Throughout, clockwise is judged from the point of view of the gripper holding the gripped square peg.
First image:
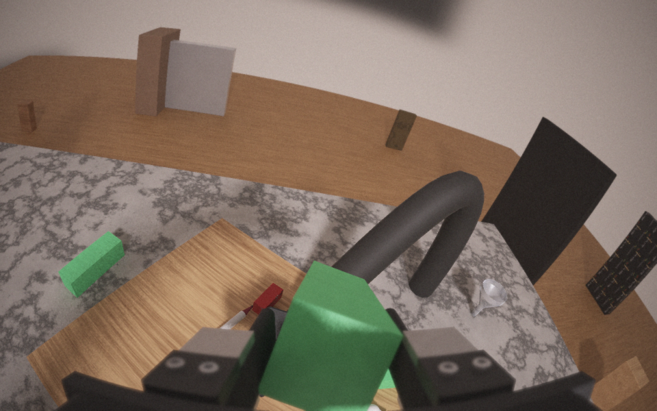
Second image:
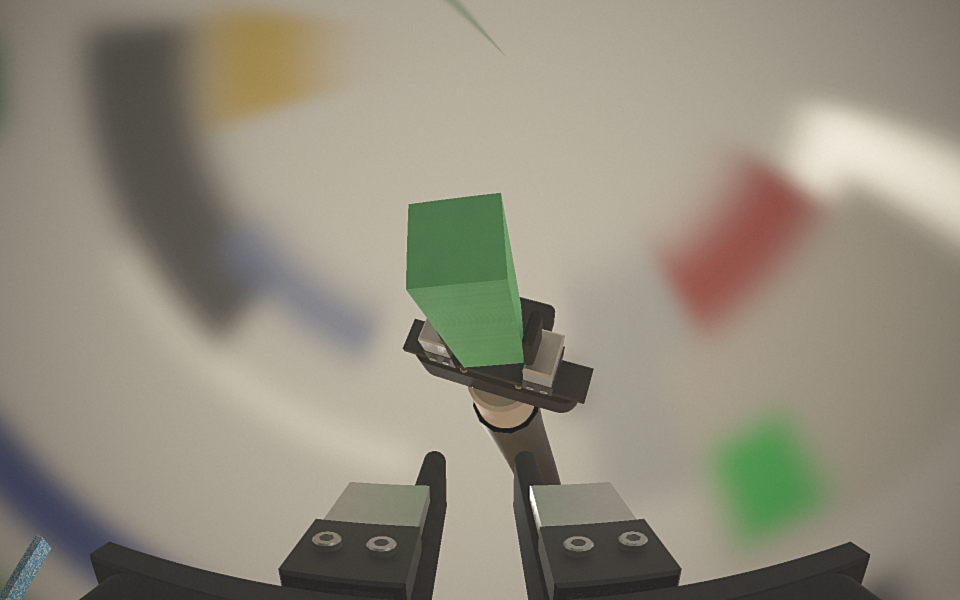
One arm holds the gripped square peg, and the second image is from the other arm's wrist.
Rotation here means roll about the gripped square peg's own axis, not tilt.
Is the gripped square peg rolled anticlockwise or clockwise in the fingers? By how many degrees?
clockwise, 21°

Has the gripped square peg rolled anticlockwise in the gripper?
no
